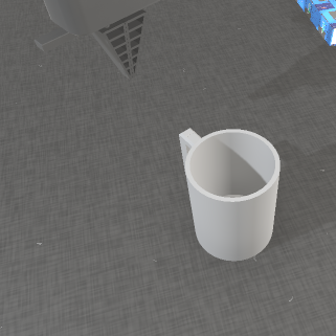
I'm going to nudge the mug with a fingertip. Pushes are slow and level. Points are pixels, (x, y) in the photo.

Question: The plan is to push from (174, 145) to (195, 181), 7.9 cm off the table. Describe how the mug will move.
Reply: It slides, and turns counterclockwise by about 30° (seen from above).

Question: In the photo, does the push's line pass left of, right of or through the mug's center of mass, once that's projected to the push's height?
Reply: Left of it

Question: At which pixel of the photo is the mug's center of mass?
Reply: (228, 196)
